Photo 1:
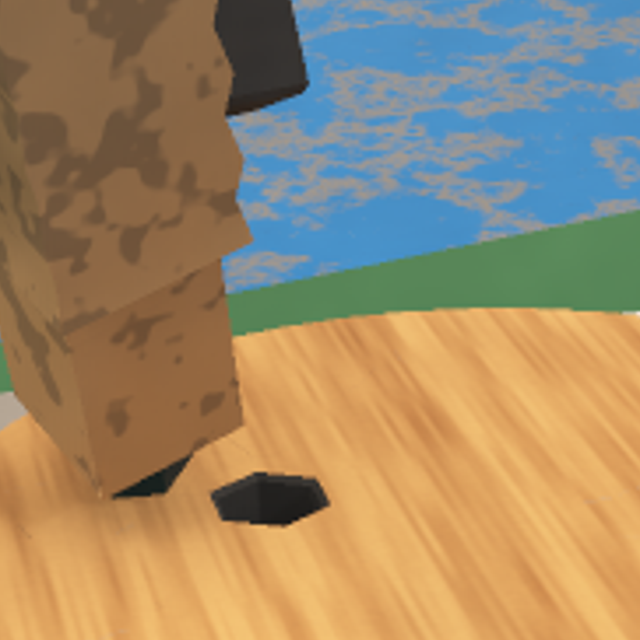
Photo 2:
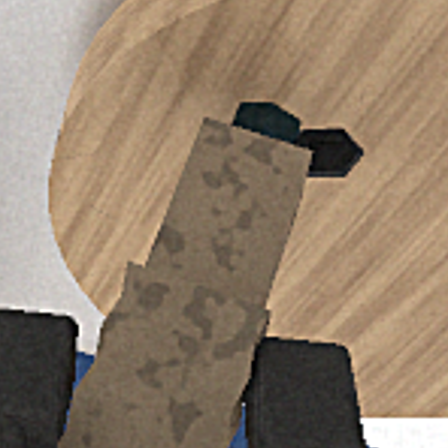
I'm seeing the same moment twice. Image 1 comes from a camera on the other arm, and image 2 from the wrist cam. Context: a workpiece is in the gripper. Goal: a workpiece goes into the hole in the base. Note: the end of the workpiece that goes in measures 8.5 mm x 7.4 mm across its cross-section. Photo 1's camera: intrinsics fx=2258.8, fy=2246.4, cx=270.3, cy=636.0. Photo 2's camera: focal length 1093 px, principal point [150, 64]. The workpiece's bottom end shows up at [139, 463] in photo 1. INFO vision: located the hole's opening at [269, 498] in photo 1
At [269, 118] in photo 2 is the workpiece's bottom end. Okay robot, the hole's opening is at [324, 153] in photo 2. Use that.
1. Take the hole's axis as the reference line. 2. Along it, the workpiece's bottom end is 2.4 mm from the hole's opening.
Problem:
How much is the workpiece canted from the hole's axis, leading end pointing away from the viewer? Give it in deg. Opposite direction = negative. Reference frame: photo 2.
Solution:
-15

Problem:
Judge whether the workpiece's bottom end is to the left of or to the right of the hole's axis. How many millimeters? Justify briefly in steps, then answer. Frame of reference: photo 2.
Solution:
Leading end at [269, 118], hole at [324, 153]
Gap along the axis ≈ 2.4 mm
Pushed straight in, it lands at [270, 104]
Its miss has a component of 54.9 px to the left
Scale that way ≈ 8.4 px/mm
Offset = 54.9 / 8.4 = 6.5 mm
Answer: 6.5 mm left

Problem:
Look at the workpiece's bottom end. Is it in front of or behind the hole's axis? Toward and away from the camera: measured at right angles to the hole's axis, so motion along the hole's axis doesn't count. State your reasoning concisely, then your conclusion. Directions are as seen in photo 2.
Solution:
Photo 2: leading end at [269, 118], hole at [324, 153]
Photo 1: leading end at [139, 463], hole at [269, 498]
Let g be the gap along the axis, d the offset away from photo 2's camera, and s the offset to the right in photo 2
s ≈ -6.5 mm
In photo 2 it looks -3.9 mm out along the axis: 0.72 g + 0.69 d + 0.02 s = -3.9
In photo 1 it looks 3.3 mm out along the axis: 0.89 g - 0.36 d + 0.27 s = 3.3
Solving: g = 2.4 mm, d = -8.0 mm
Answer: In front

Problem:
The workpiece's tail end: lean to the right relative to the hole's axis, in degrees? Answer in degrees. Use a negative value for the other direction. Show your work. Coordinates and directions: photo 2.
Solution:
Leading end at [269, 118]
30 mm back along its center line: [182, 357]
If it were straight, that would be at [256, 336]
The difference has a component of 78.0 px to the left
At about 10.02 px/mm, that's 78.0 / 10.02 = 7.8 mm
Its tail end leans asin(7.8 / 30) = 15° that way, so its leading end points to the right
Answer: -15

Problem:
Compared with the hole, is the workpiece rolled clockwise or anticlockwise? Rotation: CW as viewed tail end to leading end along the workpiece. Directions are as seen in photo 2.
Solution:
Anticlockwise

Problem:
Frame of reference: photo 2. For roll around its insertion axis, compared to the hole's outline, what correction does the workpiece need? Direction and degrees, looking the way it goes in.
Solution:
Clockwise 19°
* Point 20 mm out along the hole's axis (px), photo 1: [257, 253]
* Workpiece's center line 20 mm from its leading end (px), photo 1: [100, 271]
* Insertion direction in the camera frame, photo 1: [0.04, 0.86, 0.50]
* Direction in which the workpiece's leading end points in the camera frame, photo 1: [0.09, 0.62, 0.78]
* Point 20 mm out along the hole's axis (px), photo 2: [323, 285]
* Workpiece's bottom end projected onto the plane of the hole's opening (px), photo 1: [141, 491]
